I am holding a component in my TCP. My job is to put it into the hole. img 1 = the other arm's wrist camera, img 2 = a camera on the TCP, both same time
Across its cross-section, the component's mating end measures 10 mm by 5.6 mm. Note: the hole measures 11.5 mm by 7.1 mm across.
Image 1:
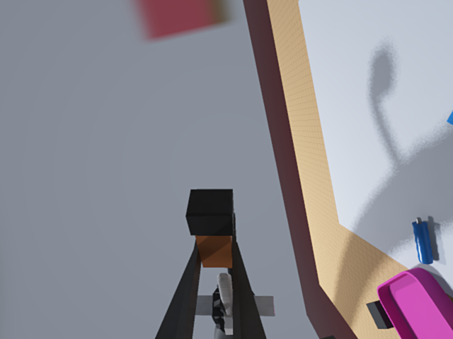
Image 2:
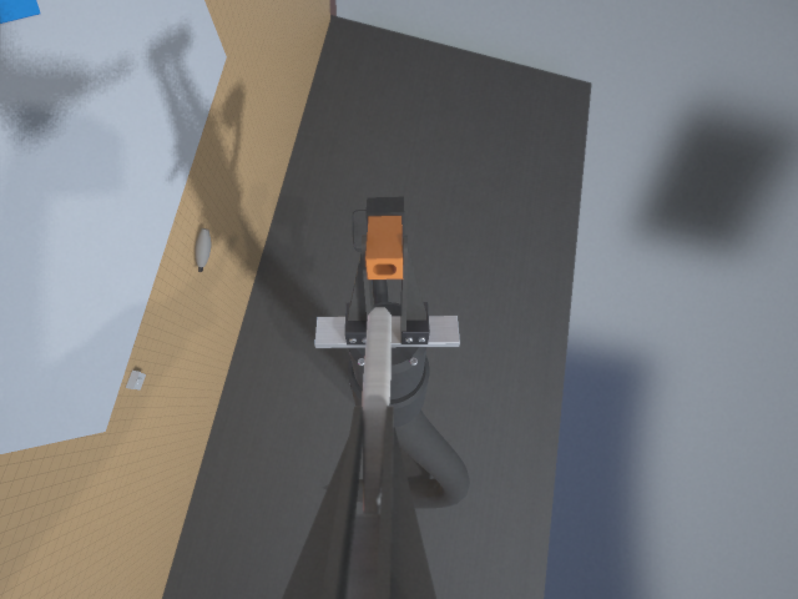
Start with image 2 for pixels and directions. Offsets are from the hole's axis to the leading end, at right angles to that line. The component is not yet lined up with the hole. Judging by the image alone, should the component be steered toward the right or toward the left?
Toward the right
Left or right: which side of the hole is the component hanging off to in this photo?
left
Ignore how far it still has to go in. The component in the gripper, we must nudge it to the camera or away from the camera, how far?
Away from the camera, 1.9 mm.
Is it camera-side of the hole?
Yes.
